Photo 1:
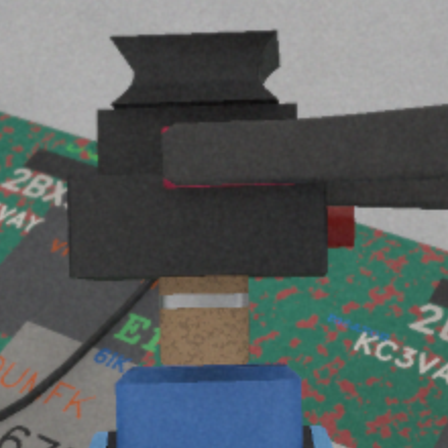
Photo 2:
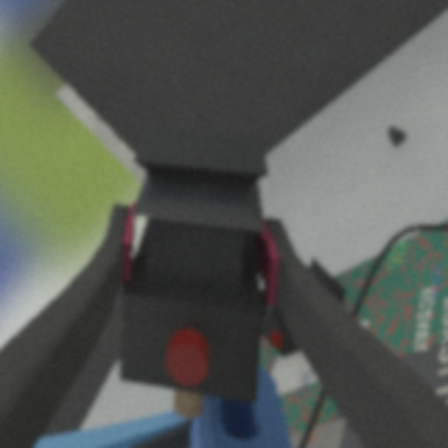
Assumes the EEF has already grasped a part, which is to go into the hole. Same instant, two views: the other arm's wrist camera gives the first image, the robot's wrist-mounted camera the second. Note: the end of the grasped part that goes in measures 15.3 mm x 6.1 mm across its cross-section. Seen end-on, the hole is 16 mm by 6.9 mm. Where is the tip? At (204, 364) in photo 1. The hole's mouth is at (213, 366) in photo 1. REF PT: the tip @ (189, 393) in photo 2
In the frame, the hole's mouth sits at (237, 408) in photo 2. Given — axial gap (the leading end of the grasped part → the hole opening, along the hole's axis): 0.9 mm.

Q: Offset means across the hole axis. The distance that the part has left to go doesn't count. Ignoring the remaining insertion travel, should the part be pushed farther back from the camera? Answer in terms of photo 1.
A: Yes.
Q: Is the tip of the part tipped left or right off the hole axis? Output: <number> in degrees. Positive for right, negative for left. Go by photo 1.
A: -0.6
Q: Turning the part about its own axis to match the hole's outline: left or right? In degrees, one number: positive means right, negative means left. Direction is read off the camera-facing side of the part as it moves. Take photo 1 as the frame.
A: 5.1
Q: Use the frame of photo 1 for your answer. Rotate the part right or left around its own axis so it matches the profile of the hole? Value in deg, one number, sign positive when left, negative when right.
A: -5.1
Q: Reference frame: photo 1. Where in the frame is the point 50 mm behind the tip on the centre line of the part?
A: (200, 67)
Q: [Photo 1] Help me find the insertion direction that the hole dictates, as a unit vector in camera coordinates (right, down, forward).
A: [0.03, 1.00, 0.06]
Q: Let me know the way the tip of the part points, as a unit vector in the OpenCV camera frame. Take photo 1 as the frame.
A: [0.02, 1.00, 0.06]
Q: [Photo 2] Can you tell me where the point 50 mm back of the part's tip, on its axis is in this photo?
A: (201, 159)
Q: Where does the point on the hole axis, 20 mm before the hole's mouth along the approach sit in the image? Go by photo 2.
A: (243, 313)
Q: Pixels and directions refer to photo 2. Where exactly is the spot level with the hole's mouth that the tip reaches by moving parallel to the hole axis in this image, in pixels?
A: (188, 398)
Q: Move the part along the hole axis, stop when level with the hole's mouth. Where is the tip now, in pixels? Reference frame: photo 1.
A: (205, 369)
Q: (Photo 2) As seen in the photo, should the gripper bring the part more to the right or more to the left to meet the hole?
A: It should bring it more to the right.
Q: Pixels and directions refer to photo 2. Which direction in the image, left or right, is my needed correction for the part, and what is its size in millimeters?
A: Right, 10 mm
